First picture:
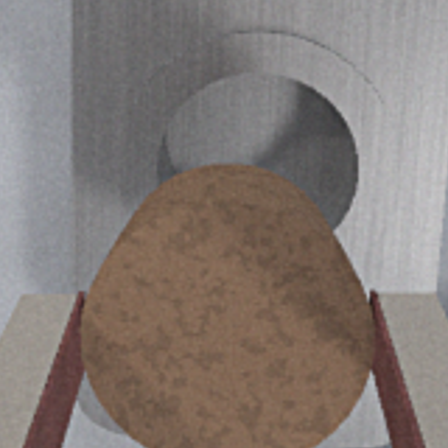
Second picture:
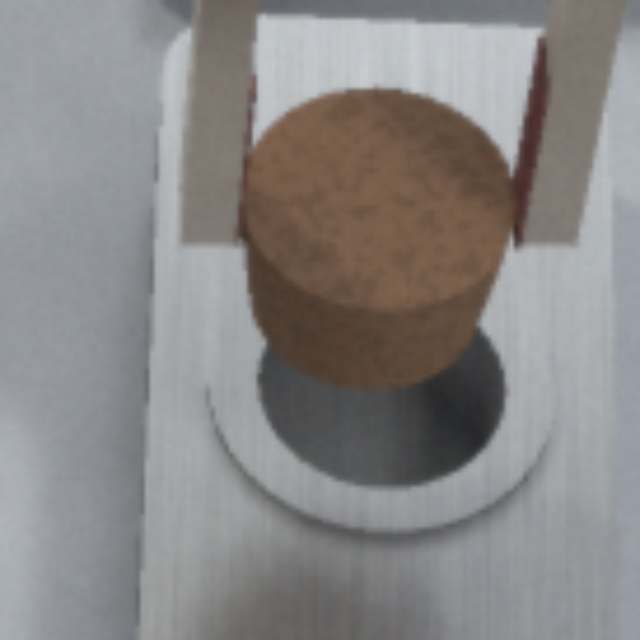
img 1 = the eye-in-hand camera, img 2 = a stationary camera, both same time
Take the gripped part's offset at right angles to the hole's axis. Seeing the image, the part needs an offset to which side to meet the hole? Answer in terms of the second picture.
The right

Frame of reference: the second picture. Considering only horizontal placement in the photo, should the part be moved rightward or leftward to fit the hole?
It should be moved rightward.

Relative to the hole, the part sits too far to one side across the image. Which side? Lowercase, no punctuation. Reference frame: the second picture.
left

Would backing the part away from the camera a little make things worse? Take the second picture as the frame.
No
